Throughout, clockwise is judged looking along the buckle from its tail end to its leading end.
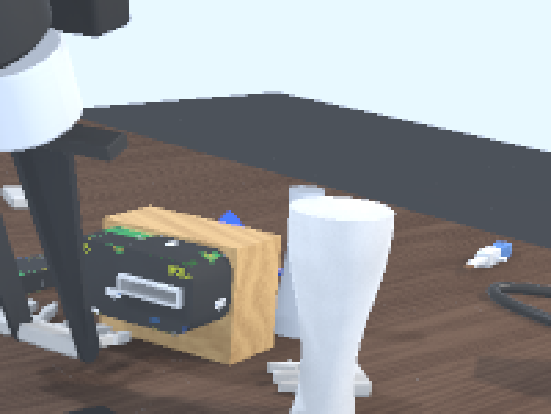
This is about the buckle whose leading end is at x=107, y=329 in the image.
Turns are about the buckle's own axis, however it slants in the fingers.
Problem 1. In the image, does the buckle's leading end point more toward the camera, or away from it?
away
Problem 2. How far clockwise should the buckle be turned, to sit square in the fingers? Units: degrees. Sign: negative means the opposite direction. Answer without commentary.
0
